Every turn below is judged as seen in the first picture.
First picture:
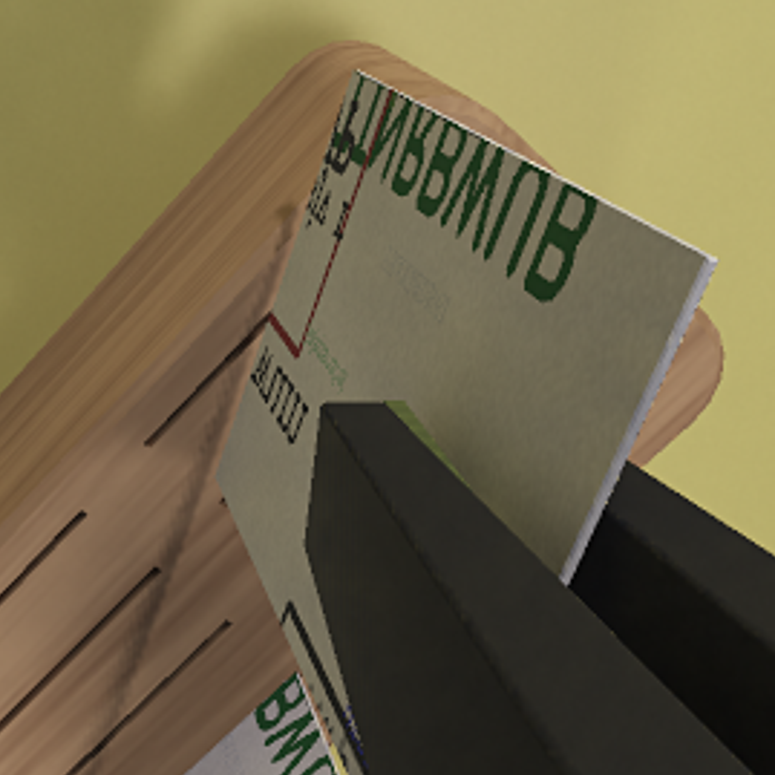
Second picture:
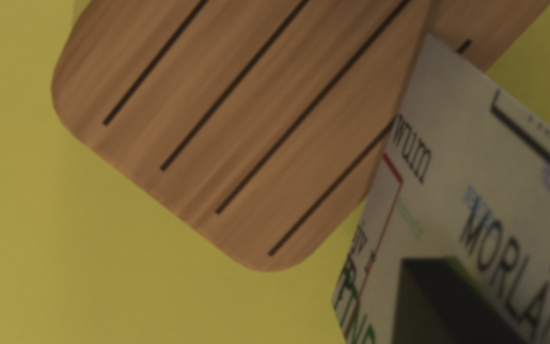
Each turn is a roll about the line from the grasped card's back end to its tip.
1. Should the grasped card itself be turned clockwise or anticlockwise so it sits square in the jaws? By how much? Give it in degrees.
anticlockwise, 13°
